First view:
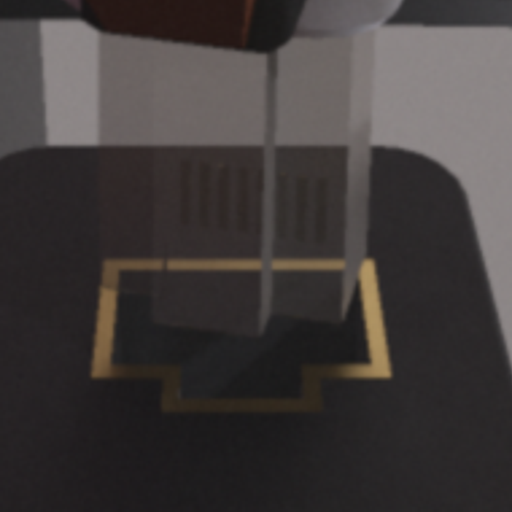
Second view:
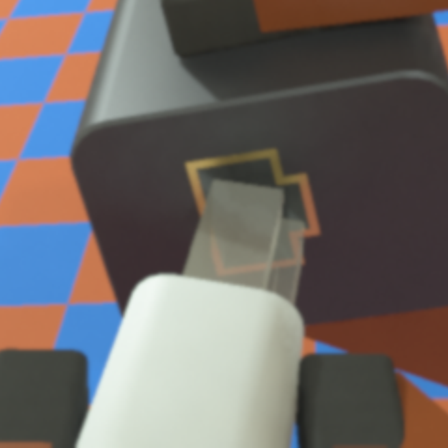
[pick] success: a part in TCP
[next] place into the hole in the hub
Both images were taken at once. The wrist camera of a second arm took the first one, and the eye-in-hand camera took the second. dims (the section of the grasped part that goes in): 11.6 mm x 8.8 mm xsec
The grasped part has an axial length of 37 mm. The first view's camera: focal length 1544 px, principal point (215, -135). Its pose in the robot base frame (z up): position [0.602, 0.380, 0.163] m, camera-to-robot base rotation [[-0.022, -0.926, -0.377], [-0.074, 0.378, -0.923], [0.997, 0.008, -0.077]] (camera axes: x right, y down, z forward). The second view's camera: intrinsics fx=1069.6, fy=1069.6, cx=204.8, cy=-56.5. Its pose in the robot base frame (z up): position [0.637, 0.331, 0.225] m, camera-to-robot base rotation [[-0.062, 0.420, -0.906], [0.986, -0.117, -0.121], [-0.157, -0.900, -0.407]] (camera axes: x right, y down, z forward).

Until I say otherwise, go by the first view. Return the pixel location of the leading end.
(235, 274)
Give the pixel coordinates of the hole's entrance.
(239, 316)
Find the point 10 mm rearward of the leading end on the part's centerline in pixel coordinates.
(239, 81)
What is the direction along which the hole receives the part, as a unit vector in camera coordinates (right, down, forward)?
[0.00, 0.93, 0.38]
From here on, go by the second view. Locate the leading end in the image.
(245, 232)
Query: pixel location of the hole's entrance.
(246, 214)
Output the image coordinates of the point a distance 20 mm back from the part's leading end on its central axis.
(204, 396)
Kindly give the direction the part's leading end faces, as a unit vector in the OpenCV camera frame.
[0.20, -0.41, 0.89]
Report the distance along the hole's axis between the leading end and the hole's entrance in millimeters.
2.5 mm
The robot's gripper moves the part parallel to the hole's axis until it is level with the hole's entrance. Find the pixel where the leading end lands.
(246, 215)
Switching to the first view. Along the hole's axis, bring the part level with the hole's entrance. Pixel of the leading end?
(235, 316)
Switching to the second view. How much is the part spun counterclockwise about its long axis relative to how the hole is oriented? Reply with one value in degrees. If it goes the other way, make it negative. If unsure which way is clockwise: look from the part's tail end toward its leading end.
-15
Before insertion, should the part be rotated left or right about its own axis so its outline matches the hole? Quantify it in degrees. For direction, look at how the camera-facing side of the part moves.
Left, 15°
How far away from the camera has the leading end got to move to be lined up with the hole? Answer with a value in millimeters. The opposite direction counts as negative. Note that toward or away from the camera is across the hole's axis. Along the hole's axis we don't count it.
-0.2
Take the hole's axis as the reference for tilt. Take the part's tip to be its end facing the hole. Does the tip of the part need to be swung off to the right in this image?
No.
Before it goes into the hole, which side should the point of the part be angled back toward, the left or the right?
It should be angled back toward the left.
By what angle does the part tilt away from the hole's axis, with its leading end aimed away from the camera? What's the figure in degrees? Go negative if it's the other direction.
-1
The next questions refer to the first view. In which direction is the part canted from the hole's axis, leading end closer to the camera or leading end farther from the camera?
Closer
